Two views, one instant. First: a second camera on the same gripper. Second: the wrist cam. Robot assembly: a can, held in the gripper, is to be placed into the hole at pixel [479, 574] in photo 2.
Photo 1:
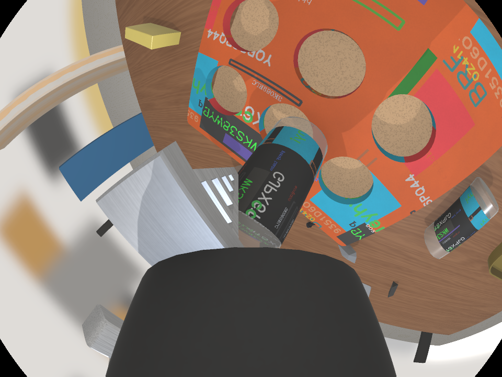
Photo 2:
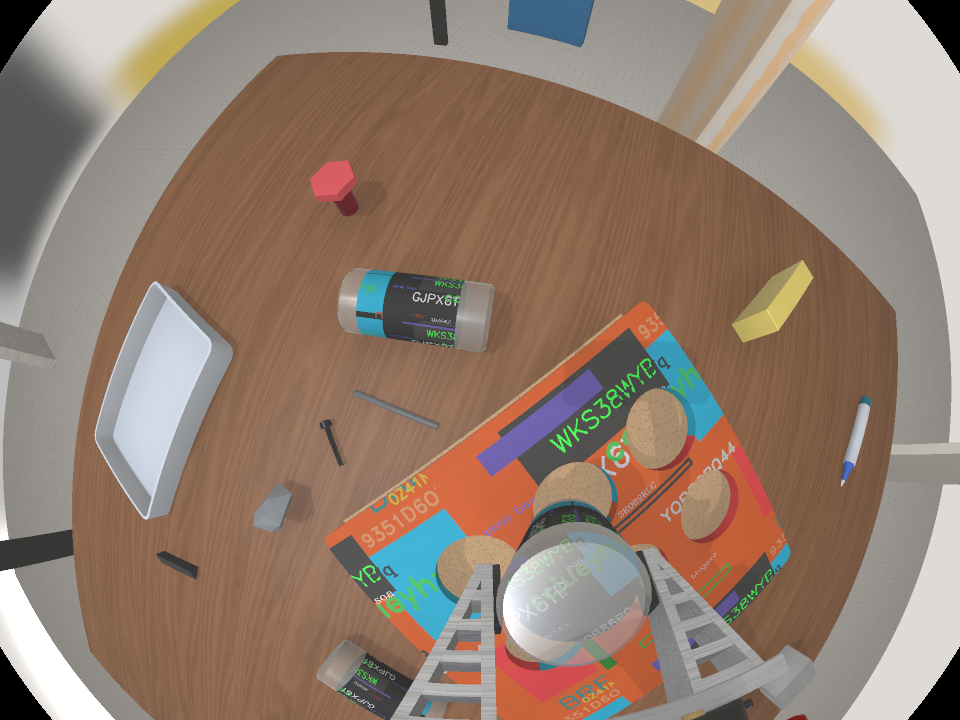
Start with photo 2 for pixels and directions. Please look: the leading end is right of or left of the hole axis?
Right
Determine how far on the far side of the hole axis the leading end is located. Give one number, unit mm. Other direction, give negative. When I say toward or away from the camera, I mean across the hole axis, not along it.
-8.1
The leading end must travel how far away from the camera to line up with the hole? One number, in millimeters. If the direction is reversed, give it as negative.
8.1
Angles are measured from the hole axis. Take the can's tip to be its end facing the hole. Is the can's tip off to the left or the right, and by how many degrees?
The right, 10°
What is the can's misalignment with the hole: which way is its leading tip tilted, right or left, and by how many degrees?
Right, 10 degrees
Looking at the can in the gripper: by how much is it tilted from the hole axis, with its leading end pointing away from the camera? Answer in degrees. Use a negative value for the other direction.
11
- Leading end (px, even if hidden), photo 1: (300, 139)
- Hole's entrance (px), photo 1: (345, 182)
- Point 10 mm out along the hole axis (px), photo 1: (343, 191)
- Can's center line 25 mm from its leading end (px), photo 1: (284, 166)
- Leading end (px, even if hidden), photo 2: (568, 537)
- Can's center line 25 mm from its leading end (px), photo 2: (569, 551)
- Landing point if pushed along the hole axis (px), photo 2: (564, 532)
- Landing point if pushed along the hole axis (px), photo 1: (304, 135)
